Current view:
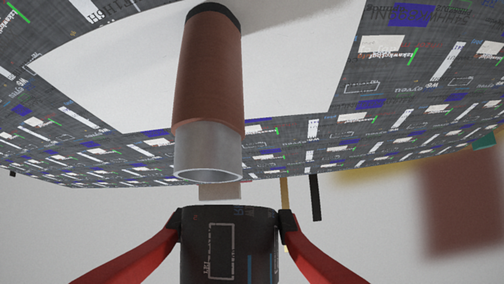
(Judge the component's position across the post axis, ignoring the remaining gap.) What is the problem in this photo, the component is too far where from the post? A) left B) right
B
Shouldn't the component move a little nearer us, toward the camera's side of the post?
No
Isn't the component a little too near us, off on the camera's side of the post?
Yes
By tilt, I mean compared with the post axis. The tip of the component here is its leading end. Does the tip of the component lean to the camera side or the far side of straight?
It leans to the far side, by 4°.
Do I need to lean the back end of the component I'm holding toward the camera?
No.
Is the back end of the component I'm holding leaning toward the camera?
Yes.
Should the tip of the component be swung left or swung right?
It should be swung left.
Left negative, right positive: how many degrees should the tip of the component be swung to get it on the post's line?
-3°
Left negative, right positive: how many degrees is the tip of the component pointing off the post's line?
3°
